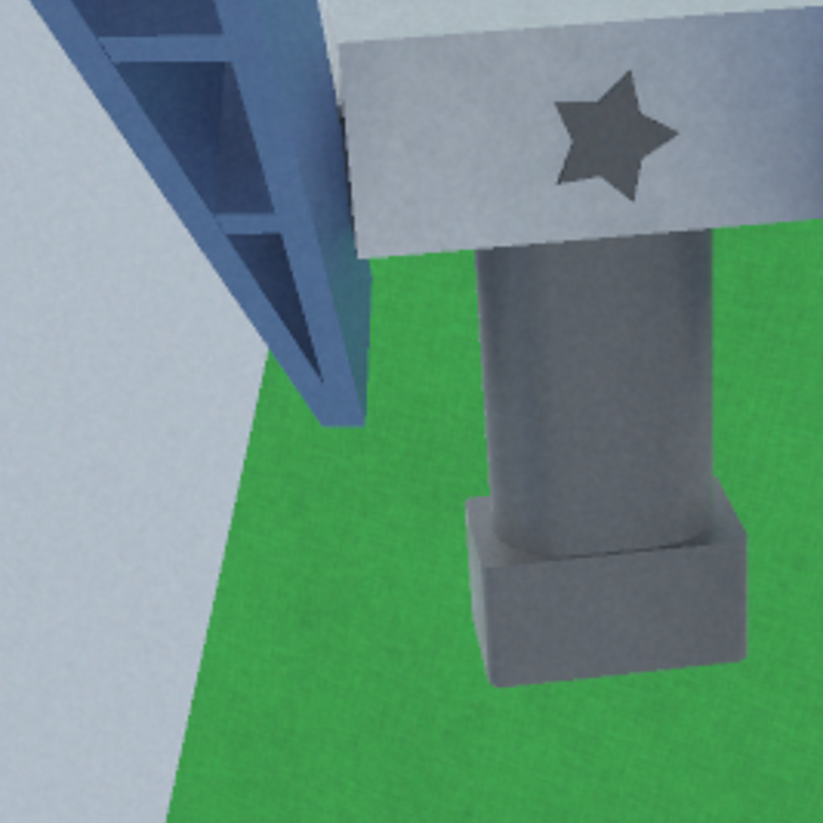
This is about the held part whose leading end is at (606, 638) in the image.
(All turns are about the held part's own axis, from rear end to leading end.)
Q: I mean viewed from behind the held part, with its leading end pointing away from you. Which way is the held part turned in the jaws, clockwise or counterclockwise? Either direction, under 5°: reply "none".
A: counterclockwise
